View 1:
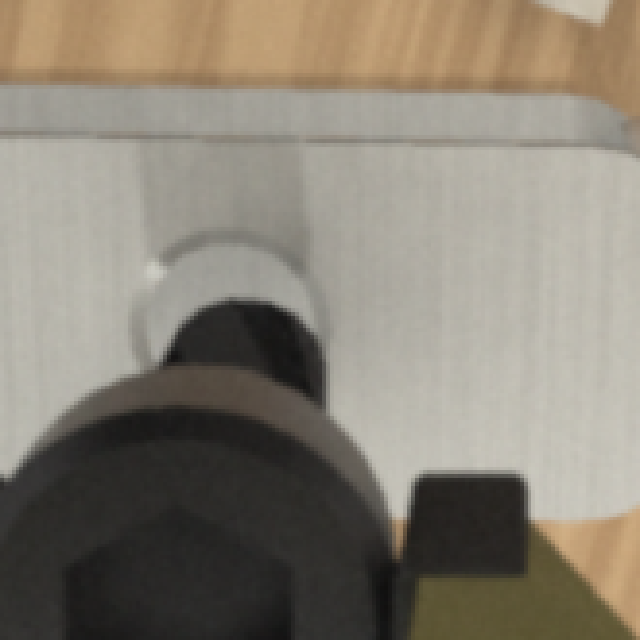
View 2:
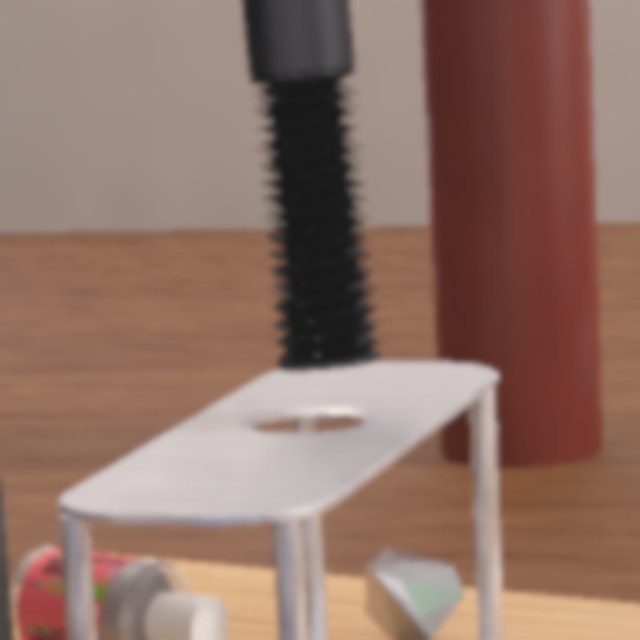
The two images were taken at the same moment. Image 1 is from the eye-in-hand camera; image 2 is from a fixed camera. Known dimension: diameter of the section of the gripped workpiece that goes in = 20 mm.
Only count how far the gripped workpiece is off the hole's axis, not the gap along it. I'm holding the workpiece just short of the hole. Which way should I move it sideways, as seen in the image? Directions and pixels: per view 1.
Left.
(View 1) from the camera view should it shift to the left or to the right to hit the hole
to the left
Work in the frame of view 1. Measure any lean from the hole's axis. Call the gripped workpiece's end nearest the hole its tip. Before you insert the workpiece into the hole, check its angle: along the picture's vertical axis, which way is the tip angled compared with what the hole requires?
Down
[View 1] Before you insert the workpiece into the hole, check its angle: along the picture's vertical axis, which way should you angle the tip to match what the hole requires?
Up
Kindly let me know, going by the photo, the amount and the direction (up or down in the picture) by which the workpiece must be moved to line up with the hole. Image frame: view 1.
Up, 3.9 mm
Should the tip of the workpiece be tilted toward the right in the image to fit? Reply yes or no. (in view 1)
yes
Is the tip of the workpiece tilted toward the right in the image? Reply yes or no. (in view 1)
no
